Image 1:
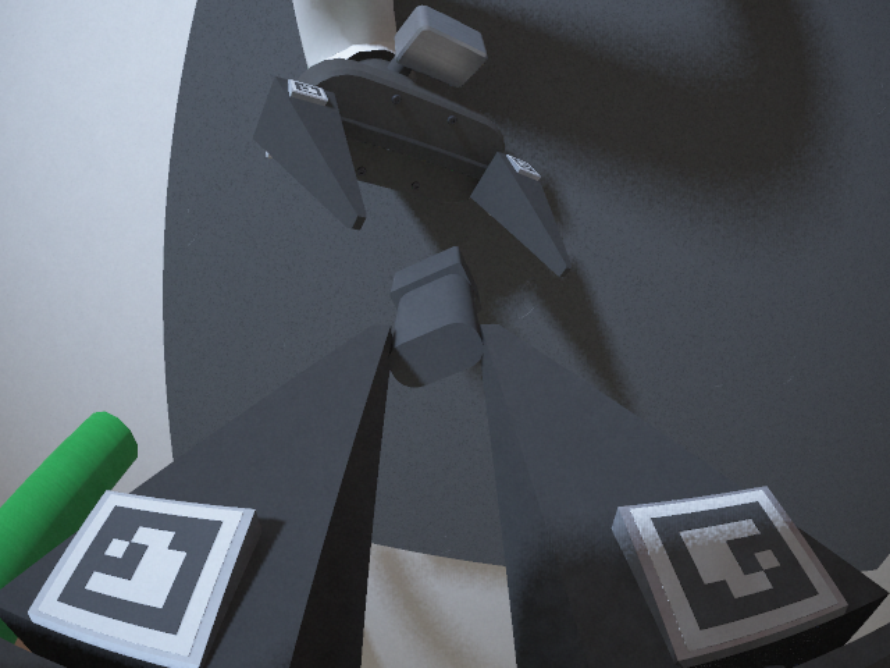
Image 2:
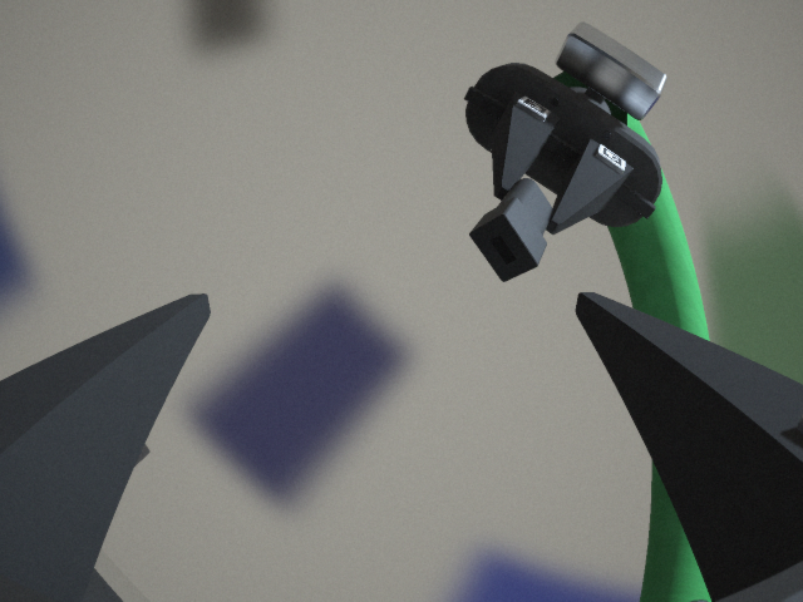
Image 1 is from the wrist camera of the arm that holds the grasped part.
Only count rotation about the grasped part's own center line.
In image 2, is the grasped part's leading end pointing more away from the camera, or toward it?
toward
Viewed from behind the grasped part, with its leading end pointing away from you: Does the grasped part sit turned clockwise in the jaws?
no
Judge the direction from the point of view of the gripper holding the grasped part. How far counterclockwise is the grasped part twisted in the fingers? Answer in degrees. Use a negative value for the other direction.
25
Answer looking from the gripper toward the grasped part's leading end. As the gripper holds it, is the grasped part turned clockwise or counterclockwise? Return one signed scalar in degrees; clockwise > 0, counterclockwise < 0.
-25
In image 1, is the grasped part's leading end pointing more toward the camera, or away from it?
away
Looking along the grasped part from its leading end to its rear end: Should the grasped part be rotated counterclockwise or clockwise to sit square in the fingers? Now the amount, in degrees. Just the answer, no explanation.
counterclockwise, 25°
